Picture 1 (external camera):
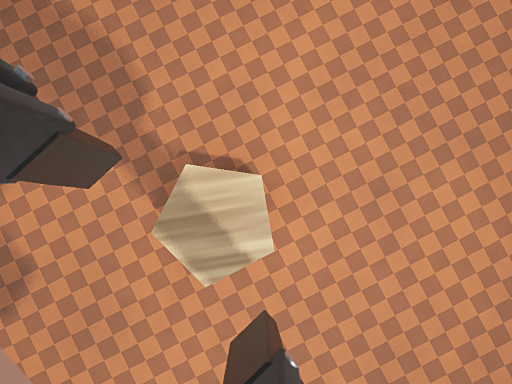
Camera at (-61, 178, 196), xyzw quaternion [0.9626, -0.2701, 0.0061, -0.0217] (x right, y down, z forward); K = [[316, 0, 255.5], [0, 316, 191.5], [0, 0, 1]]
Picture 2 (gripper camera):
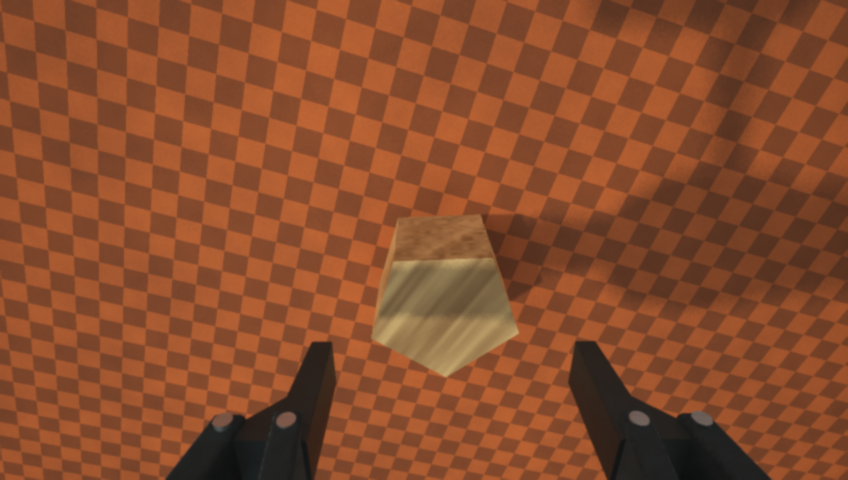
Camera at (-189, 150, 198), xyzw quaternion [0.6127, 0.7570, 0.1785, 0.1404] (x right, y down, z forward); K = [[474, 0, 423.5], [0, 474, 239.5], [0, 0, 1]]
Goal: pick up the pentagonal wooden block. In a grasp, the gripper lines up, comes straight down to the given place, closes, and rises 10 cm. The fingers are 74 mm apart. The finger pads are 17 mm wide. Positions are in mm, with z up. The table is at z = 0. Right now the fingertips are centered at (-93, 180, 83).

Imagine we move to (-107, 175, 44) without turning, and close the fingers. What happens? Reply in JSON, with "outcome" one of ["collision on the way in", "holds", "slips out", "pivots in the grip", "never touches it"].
{"outcome": "never touches it"}
